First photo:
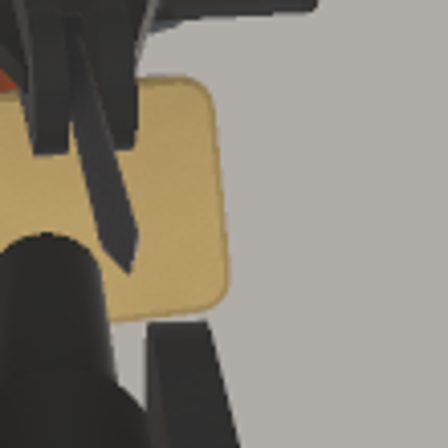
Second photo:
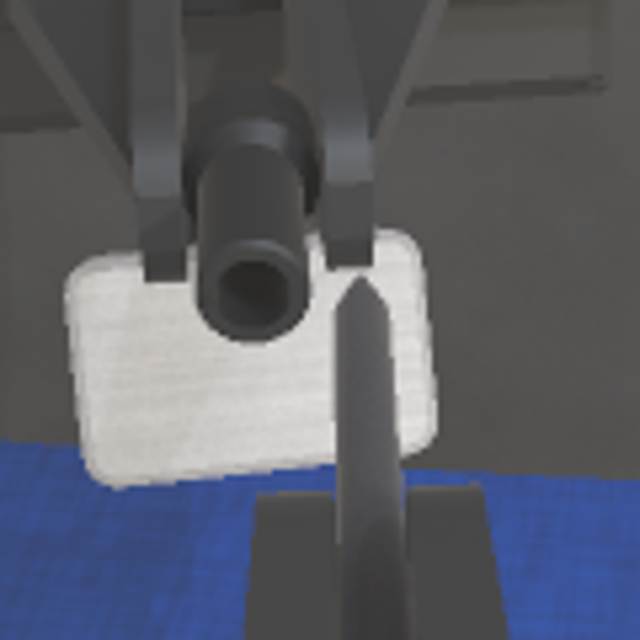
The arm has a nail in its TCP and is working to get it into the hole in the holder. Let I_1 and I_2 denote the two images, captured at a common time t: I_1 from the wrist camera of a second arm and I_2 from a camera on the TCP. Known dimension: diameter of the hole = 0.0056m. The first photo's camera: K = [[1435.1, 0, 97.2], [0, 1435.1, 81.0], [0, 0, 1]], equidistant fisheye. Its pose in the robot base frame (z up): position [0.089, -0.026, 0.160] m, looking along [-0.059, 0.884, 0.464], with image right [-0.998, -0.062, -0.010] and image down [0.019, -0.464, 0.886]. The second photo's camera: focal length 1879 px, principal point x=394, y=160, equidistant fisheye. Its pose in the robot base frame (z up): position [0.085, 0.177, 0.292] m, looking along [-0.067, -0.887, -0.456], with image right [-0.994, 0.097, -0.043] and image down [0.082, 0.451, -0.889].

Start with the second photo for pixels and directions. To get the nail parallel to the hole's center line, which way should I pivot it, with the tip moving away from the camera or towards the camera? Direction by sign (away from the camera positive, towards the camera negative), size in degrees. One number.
0

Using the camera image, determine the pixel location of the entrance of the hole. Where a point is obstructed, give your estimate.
x=252, y=294

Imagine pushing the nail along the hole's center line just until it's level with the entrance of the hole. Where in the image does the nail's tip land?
x=350, y=206

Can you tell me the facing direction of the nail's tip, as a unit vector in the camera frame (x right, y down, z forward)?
[-0.04, -0.40, 0.92]

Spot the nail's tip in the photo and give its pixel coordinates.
x=360, y=276

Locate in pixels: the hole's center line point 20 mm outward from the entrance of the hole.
x=256, y=439

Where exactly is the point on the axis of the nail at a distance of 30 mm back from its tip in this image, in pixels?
x=371, y=542

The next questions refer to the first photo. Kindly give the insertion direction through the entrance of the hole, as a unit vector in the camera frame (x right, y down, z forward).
[0.08, 0.40, -0.91]

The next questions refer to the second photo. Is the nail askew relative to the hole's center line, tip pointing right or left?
right

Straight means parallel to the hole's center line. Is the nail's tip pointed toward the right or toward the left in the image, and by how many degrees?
Toward the right, 2°

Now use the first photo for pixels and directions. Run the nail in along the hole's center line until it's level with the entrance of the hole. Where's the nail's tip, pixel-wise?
x=142, y=346

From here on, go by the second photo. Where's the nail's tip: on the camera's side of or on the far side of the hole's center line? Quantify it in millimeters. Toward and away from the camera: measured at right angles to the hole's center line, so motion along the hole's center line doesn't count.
camera's side, 6.4 mm

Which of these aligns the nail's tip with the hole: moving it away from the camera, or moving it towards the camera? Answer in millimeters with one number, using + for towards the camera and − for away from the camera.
-6.4

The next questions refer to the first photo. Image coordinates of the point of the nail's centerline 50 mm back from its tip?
x=67, y=44

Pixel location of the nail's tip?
x=128, y=271

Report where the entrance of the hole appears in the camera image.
x=45, y=279

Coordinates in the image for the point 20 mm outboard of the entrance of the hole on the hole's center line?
x=34, y=159

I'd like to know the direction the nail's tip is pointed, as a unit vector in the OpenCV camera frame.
[0.12, 0.40, -0.91]

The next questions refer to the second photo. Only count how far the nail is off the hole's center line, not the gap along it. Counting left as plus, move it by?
7.4 mm

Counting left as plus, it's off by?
-7.4 mm
